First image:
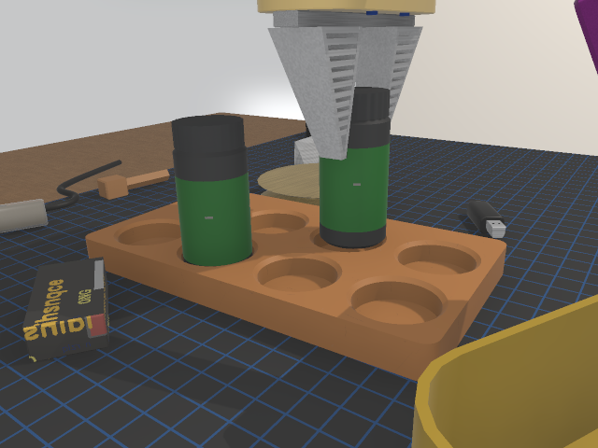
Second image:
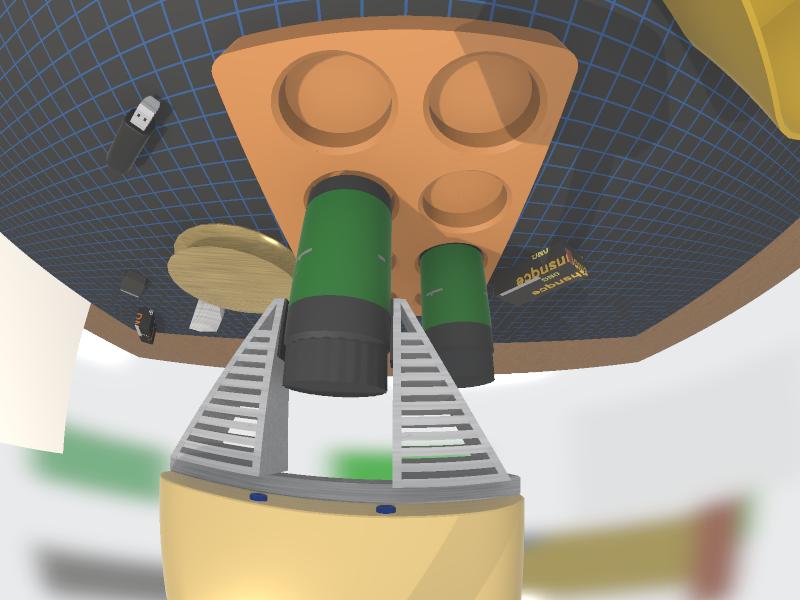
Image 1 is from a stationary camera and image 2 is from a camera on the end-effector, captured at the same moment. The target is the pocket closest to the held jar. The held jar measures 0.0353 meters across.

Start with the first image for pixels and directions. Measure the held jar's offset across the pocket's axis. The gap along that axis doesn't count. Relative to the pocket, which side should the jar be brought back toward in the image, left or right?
Left

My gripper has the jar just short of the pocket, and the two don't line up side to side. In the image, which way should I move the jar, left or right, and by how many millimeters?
Left, 2 mm

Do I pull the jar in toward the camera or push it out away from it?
Push it out away from the camera, 1 mm.

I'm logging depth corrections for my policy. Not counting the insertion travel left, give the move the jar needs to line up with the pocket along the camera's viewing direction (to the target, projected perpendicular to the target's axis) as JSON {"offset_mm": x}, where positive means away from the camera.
{"offset_mm": 1}
